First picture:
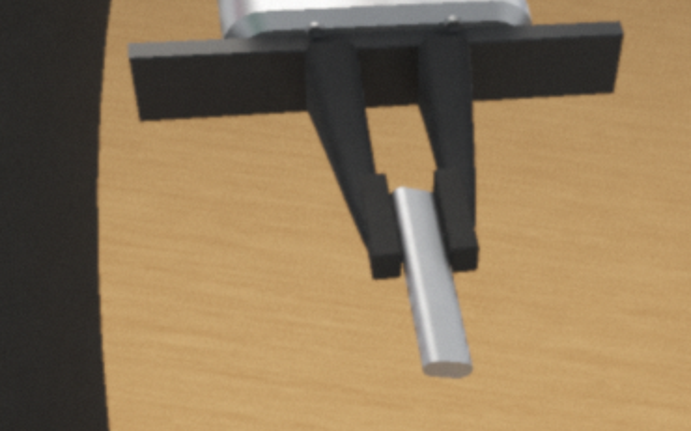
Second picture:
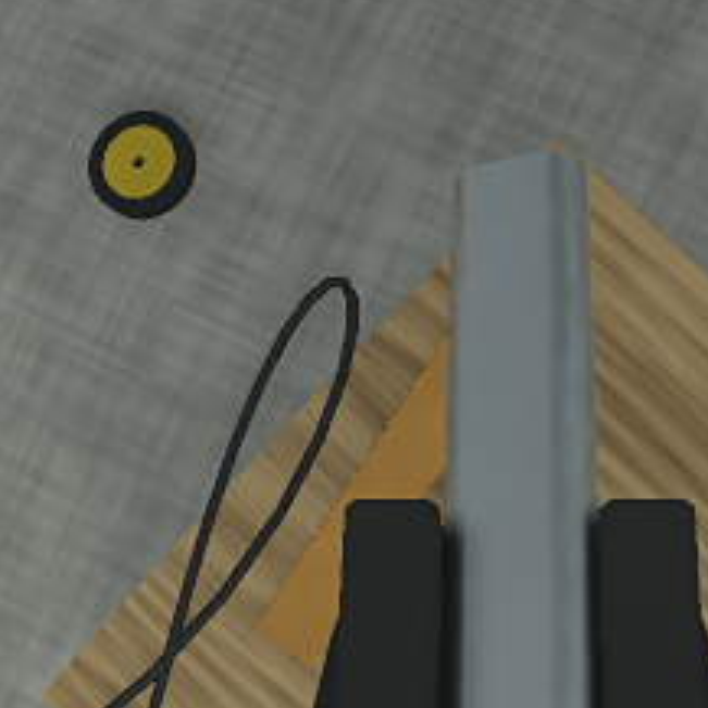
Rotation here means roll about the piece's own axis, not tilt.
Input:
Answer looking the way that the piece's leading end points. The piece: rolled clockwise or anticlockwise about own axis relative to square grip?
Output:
anticlockwise
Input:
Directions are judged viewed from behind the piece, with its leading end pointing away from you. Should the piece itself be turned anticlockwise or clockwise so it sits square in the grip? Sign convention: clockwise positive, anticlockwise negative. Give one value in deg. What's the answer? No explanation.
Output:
18
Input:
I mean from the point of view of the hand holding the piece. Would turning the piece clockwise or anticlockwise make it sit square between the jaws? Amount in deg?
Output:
clockwise, 18°
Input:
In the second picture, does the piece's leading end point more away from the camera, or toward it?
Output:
away
